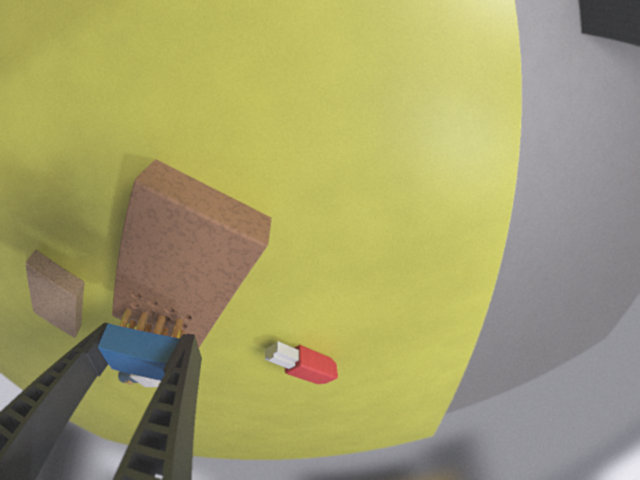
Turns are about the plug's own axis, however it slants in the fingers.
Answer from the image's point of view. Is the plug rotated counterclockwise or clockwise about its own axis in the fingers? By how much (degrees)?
12.6 degrees clockwise
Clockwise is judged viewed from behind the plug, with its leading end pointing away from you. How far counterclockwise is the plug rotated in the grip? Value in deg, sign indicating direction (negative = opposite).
-12.6
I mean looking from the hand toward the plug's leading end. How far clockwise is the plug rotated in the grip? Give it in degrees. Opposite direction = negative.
12.6
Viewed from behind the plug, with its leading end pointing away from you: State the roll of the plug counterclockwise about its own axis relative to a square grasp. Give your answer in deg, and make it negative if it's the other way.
-12.6
